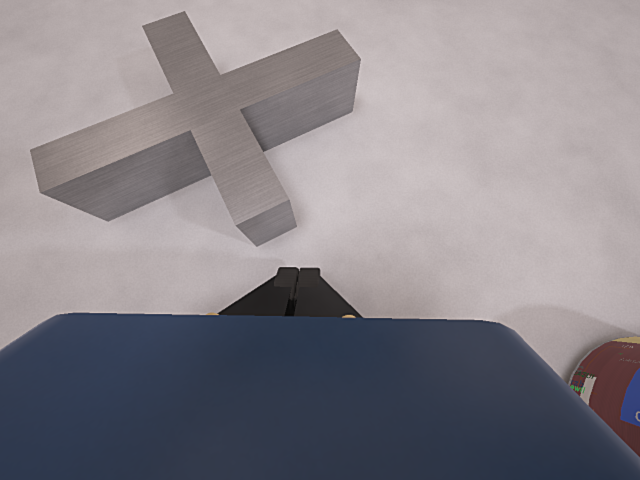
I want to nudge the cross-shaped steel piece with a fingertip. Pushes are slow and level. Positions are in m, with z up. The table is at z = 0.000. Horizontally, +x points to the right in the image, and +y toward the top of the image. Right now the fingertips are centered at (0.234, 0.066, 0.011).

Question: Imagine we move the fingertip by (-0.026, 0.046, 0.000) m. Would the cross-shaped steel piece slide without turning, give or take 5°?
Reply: Yes.

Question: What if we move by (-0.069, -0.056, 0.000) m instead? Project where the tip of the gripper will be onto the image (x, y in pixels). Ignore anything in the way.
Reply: (121, 422)

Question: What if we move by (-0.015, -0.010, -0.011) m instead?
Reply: (270, 302)

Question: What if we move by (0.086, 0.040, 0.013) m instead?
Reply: (488, 185)

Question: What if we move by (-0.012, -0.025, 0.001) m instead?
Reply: (270, 336)
